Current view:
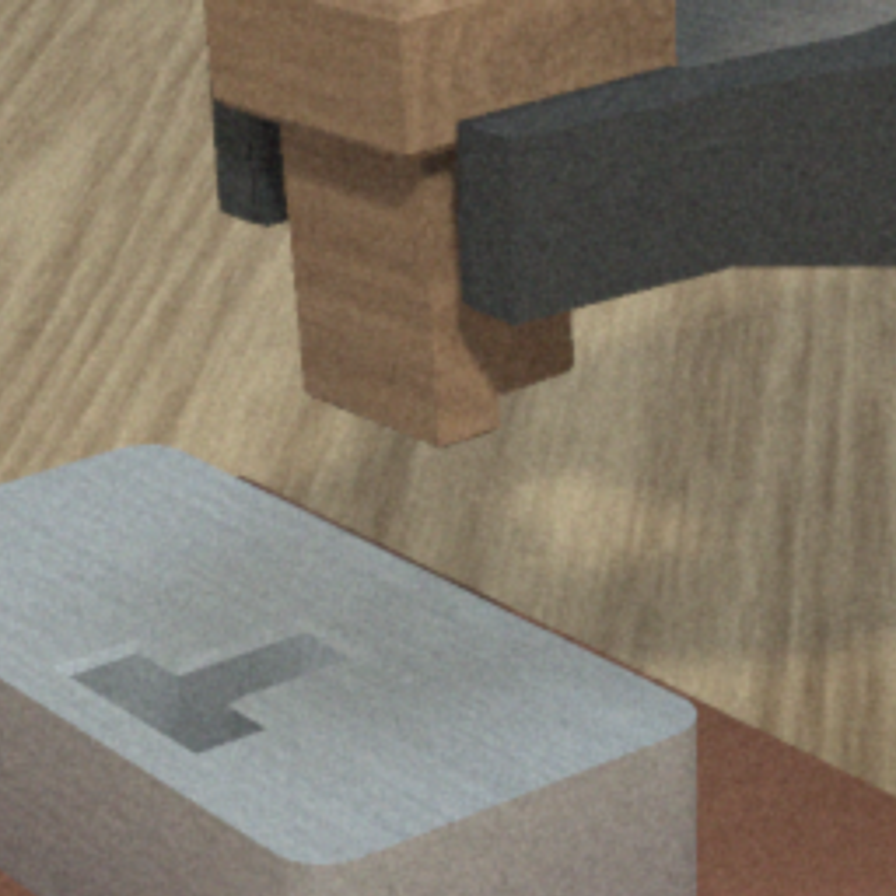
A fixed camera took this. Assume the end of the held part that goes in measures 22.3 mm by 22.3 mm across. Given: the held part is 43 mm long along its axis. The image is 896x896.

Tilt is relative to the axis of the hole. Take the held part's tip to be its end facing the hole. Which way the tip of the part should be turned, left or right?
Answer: It should be turned to the left.
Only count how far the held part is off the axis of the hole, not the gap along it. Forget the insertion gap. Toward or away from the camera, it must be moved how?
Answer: Toward the camera
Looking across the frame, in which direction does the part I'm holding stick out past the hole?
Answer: To the right.
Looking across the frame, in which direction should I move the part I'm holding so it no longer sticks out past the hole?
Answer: To the left.
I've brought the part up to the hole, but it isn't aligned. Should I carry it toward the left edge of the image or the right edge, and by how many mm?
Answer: The left edge, 23.7 mm
